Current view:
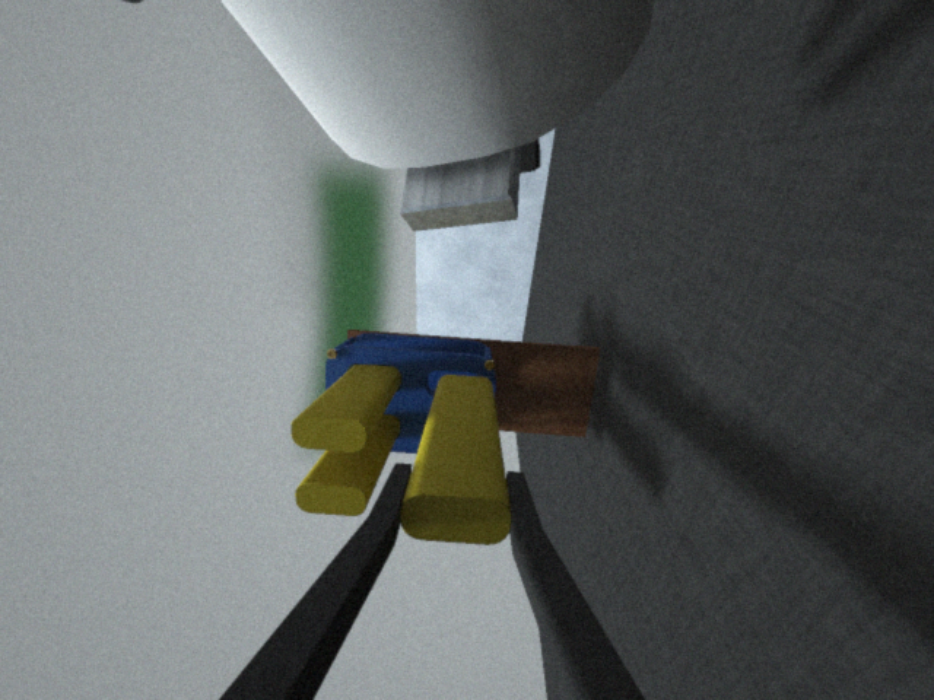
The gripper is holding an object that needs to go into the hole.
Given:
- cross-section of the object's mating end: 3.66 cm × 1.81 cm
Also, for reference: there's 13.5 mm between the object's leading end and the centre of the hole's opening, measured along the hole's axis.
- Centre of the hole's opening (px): (453, 384)
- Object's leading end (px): (465, 388)
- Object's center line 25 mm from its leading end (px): (464, 403)
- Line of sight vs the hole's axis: 20°
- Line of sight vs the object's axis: 21°
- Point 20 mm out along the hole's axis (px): (451, 394)
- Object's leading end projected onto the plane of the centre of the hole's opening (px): (465, 381)
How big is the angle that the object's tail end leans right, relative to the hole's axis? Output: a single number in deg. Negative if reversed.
0
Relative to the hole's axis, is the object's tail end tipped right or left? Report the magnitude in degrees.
0°
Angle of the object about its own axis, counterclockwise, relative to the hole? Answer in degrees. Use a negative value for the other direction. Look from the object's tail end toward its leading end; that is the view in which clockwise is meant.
0
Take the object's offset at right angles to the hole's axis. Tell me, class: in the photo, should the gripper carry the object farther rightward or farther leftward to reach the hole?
It should carry it farther leftward.
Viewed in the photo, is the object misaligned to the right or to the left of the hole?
Right
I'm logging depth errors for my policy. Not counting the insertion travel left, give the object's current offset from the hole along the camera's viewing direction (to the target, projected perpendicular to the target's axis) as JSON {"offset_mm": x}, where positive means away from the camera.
{"offset_mm": -3.1}
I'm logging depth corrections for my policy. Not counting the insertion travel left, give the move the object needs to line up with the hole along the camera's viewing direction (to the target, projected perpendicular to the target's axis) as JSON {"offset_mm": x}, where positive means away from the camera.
{"offset_mm": 3.1}
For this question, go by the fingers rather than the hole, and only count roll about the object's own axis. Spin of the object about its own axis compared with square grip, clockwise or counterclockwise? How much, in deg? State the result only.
0°
